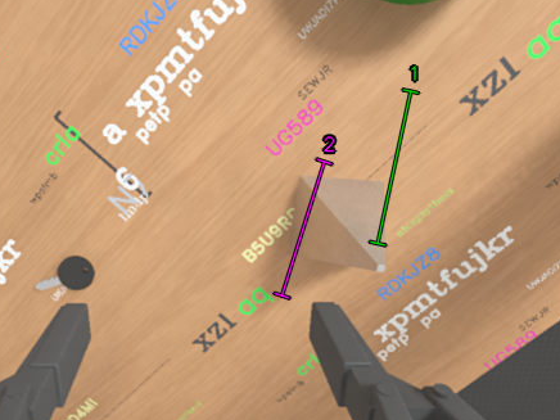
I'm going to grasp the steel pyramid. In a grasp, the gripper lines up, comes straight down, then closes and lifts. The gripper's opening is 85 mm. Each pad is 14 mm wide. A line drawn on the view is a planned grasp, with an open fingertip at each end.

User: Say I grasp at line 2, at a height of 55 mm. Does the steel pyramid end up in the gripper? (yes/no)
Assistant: no
